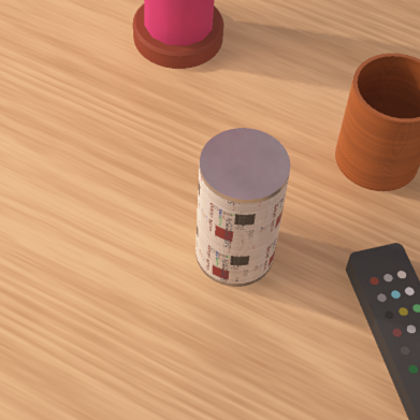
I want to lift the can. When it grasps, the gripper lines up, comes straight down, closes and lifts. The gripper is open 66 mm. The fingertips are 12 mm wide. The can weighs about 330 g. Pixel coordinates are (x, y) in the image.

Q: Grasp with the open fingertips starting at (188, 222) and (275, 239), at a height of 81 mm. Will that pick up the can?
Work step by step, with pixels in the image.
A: Way in: clear.
The fingers overlap it by 41 mm from their tips.
They meet a corner or a slope.
That's too steep for friction to hold.
Answer: No.
